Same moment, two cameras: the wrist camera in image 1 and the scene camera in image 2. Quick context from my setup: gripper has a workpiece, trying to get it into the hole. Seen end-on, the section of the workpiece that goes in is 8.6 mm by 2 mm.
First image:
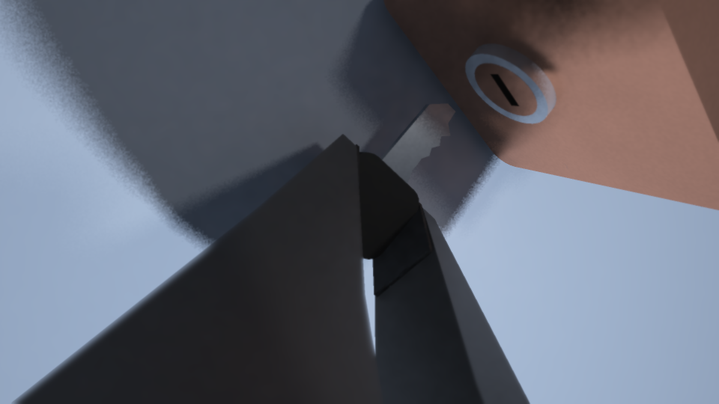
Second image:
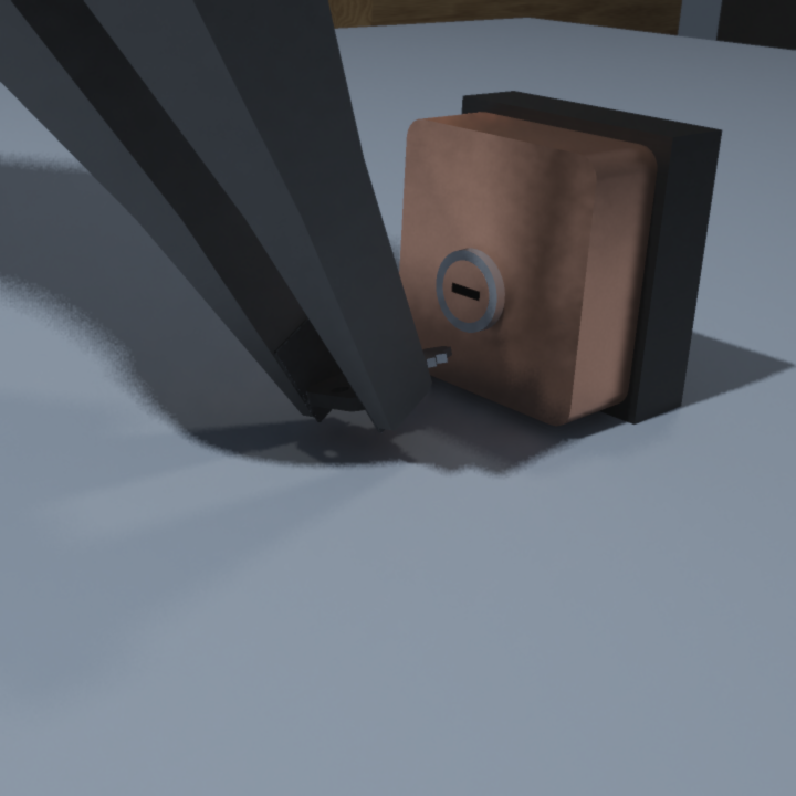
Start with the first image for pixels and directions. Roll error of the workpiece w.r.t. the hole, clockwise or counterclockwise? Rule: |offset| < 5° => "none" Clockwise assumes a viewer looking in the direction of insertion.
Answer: Counterclockwise
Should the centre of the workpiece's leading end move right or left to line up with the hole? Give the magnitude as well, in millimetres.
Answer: 6.6 mm right
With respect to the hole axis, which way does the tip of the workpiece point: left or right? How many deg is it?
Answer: 1° right
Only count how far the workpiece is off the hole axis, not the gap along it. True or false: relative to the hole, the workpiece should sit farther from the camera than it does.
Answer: False
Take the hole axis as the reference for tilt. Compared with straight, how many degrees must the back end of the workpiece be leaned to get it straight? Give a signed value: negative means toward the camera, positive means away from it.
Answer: -5°
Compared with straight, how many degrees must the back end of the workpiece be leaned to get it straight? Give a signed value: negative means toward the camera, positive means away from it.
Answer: -5°
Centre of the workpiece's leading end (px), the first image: [449, 107]
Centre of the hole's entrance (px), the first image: [505, 90]
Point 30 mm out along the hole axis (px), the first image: [412, 204]
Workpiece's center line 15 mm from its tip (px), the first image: [406, 159]
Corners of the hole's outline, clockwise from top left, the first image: [490, 73], [498, 73], [519, 106], [511, 105]
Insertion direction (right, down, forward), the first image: [0.63, -0.76, 0.16]
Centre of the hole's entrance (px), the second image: [465, 291]
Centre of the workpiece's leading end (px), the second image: [447, 350]
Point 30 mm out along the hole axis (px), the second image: [369, 315]
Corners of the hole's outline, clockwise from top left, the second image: [452, 282], [480, 291], [479, 301], [451, 291]
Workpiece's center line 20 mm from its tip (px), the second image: [386, 376]
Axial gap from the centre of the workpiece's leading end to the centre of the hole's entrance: 5.3 mm
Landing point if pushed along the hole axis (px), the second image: [463, 345]
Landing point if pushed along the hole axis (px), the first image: [464, 90]
